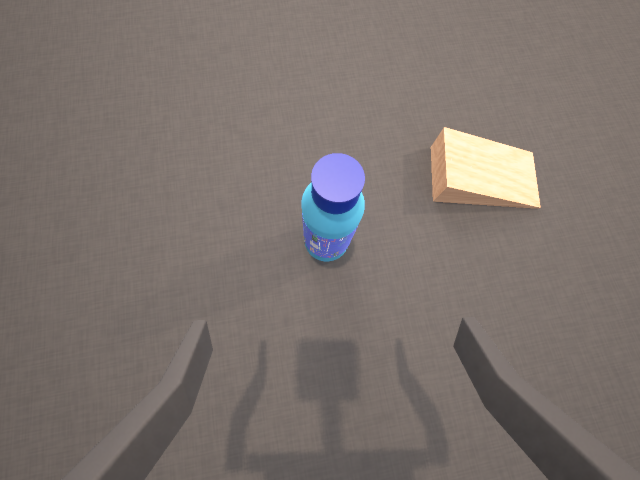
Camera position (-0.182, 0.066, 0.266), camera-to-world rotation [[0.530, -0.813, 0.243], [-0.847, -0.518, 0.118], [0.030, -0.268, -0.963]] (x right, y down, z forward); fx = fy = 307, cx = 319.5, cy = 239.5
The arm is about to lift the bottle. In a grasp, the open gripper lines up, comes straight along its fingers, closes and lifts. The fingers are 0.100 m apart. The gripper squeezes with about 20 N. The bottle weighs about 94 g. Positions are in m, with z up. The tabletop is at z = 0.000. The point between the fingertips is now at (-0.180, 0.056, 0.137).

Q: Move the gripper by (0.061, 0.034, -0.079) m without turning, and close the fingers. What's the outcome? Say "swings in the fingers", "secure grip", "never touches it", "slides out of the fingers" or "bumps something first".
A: secure grip

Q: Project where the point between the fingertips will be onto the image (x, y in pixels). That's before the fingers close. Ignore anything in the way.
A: (330, 228)

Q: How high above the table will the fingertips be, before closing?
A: 0.057 m
